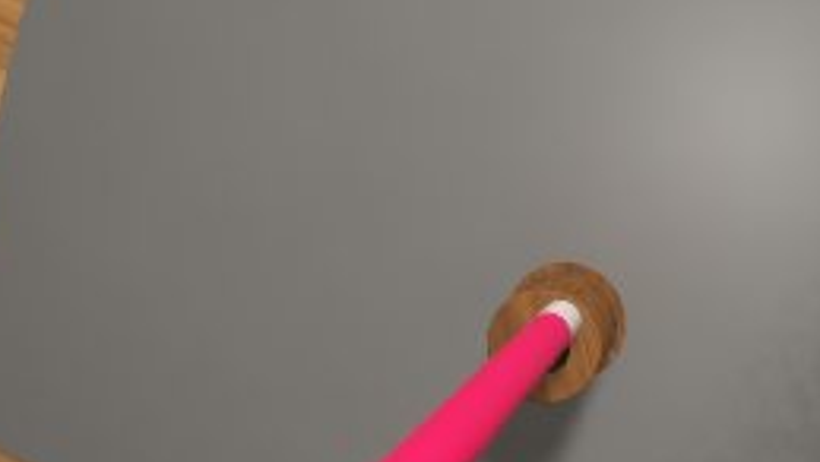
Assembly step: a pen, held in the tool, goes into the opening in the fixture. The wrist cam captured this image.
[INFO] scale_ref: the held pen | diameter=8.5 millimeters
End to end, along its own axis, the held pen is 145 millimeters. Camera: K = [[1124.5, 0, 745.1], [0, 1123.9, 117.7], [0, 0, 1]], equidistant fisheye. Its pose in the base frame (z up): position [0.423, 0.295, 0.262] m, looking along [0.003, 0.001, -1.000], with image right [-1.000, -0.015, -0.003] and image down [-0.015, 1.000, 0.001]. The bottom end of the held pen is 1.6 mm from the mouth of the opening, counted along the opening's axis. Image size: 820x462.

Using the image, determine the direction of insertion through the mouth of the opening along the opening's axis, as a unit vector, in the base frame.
[0.00, 0.00, -1.00]
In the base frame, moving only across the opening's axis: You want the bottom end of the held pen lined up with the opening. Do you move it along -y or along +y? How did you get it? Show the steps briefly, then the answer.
Move right ≈ -4.5 mm, along [-1.00, -0.01, 0.00]
Move toward the bottom of the picture ≈ 6.4 mm, along [-0.01, 1.00, 0.00]
y: -4.5 × -0.01 + 6.4 × 1.0 = 6.4 mm
=> +y
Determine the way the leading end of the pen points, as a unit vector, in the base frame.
[0.00, 0.00, -1.00]
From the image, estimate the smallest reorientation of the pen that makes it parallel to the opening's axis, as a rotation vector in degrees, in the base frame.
[0, 0, 0]
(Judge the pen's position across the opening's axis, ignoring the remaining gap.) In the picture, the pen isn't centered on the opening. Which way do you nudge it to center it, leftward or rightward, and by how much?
Leftward, 4.5 mm
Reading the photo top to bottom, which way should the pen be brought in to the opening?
Toward the bottom
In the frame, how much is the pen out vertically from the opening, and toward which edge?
6.4 mm, toward the top edge
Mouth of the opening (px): (543, 347)
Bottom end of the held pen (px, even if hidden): (562, 319)
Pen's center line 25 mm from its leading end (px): (540, 343)
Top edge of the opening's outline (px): (542, 320)
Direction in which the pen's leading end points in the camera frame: [0.00, 0.00, 1.00]
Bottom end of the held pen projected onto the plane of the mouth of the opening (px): (563, 318)
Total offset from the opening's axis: 7.8 mm
